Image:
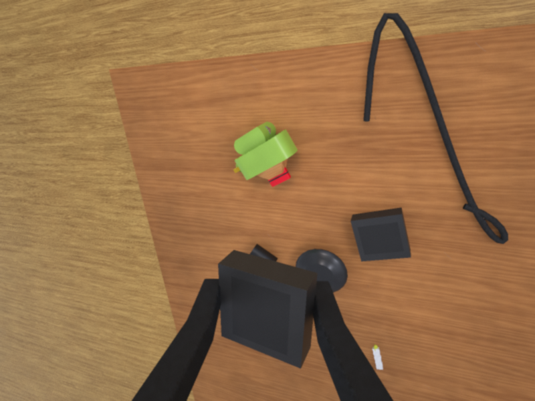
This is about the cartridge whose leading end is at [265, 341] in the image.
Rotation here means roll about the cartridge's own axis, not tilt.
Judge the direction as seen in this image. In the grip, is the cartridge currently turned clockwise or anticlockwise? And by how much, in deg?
25 degrees clockwise
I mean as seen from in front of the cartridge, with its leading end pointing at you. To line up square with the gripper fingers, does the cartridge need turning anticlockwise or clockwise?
clockwise
